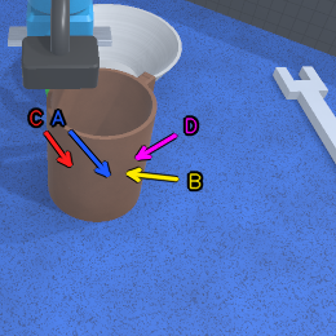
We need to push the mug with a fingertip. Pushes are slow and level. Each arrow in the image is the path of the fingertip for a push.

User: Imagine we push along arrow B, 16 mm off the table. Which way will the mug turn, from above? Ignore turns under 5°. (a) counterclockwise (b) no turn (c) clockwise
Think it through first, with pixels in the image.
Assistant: The push goes from [176, 179] to [128, 173].
In the image, it goes mostly left.
The center of mass is at [101, 148]. Projected to the push's height, it's at [99, 170].
The push's line passes through the center of mass.
Pushing left, through the center of mass, slides it with almost no turn.
Answer: b
